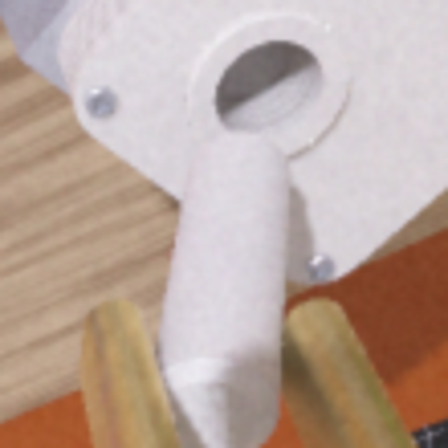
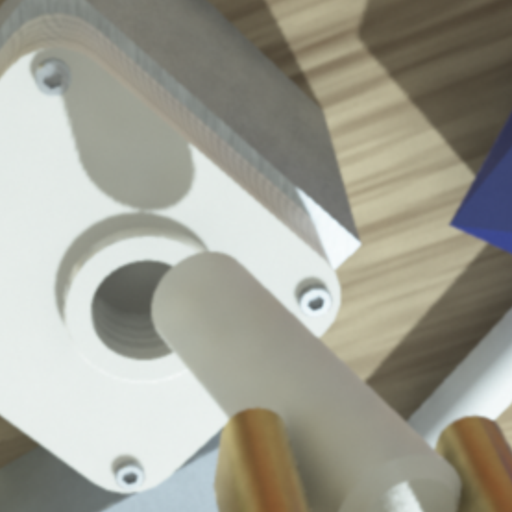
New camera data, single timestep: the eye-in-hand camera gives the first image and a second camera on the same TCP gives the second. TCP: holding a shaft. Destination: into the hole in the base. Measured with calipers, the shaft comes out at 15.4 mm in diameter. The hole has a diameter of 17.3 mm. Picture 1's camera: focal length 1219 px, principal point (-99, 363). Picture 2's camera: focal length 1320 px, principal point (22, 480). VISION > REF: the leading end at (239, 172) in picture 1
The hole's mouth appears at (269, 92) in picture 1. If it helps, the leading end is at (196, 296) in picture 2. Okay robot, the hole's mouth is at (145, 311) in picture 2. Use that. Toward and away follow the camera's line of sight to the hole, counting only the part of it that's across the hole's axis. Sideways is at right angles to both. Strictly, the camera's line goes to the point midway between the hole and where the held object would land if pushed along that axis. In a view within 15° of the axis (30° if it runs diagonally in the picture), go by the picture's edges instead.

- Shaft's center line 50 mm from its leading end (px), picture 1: (216, 365)
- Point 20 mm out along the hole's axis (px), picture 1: (306, 151)
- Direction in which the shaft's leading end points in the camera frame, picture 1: [0.27, -0.60, 0.75]
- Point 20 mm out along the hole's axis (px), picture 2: (152, 372)
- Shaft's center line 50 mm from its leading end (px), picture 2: (360, 473)
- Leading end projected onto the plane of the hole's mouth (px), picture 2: (191, 264)
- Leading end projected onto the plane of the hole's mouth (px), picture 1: (222, 139)

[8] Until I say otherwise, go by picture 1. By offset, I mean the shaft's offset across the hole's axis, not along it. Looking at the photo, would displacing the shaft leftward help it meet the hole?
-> No

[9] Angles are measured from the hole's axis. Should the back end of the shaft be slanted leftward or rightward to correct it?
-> It should be slanted rightward.

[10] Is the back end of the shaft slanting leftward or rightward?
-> It slants leftward.

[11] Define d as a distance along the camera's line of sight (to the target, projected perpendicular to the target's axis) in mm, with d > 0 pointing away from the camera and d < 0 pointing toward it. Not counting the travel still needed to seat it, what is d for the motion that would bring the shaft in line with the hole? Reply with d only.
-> -3

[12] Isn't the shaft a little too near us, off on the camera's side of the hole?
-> No
